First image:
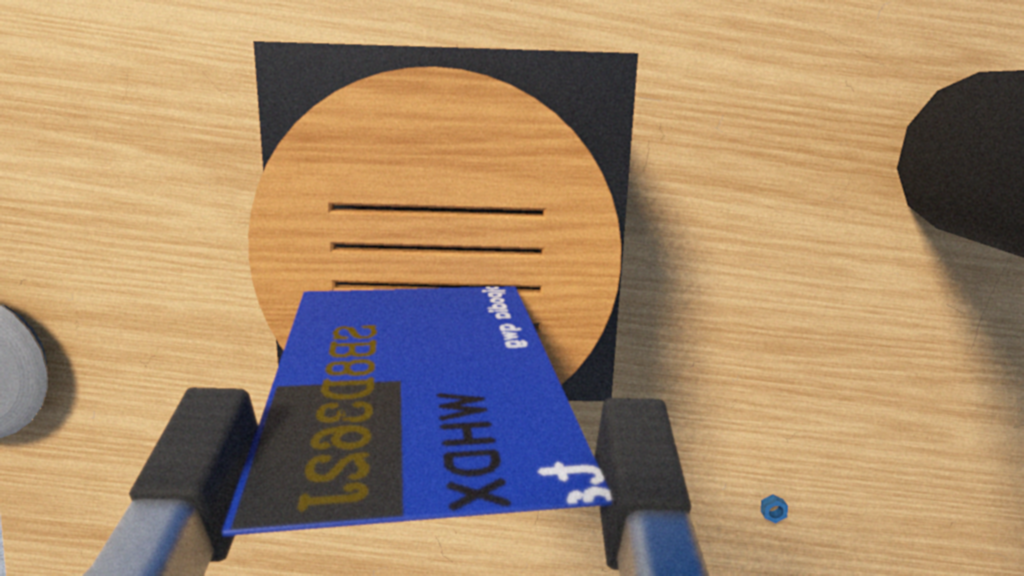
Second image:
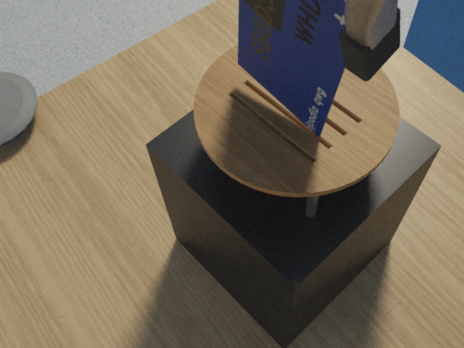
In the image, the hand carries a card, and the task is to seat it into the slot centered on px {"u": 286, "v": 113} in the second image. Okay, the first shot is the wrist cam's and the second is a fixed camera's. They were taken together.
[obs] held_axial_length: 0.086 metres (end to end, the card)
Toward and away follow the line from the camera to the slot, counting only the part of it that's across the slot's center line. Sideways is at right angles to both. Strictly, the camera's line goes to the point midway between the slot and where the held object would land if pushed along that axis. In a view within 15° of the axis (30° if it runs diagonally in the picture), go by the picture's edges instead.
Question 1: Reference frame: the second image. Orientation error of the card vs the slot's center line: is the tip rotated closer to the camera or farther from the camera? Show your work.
If it were straight, the card would be seen about 40° from end-on
It's seen about 30° from end-on
Its tail end leans 40 - 30 = 10° closer to the camera, so its tip points farther from the camera
Final answer: farther

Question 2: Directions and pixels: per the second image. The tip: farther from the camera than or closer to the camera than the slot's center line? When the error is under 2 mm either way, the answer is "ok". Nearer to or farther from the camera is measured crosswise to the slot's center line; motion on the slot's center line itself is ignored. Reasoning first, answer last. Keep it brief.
The second image: tip at (277, 99), slot at (286, 113)
The first image: tip at (412, 290), slot at (437, 288)
Let g be the gap along the axis, d the offset away from the second image's camera, and s the offset to the right in the second image
s ≈ -4.3 mm
In the second image it looks 6.2 mm out along the axis: 0.62 g + 0.79 d + 0.01 s = 6.2
In the first image it looks -6.1 mm across the axis (right is positive): -0.86 d + 0.5 s = -6.1
Solving: g = 4.2 mm, d = 4.6 mm
Final answer: farther

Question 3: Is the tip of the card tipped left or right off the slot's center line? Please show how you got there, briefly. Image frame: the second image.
Tip at (277, 99)
50 mm back along its center line: (288, 34)
If it were straight, that would be at (281, 16)
The difference has a component of 7.5 px right
At about 2.61 px/mm, that's 7.5 / 2.61 = 2.9 mm
Its tail end leans asin(2.9 / 50) = 3° that way, so its tip points left
Final answer: left

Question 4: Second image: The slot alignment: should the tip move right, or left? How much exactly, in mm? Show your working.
Tip at (277, 99), slot at (286, 113)
Gap along the axis ≈ 4.4 mm
Pushed straight in, it lands at (277, 105)
Its miss has a component of 9.0 px left
Scale that way ≈ 2.11 px/mm
Offset = 9.0 / 2.11 = 4.3 mm
Final answer: 4.3 mm right

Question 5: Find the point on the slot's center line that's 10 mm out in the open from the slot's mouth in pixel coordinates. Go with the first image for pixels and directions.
(434, 299)

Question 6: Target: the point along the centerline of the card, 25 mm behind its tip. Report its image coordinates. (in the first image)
(415, 331)

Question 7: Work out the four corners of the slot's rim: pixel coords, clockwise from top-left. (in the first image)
(337, 282), (538, 287), (538, 293), (337, 288)

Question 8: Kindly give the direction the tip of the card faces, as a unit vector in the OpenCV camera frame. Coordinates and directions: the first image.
[-0.16, -0.37, 0.92]

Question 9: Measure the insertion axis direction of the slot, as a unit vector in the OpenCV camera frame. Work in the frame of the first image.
[-0.01, -0.28, 0.96]

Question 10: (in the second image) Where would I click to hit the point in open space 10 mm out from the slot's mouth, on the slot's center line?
(287, 99)

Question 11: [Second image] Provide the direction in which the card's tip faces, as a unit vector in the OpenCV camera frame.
[0.00, 0.36, 0.93]

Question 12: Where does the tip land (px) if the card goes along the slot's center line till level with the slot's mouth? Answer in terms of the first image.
(414, 285)

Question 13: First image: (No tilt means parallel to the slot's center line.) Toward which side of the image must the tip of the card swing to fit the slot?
Right
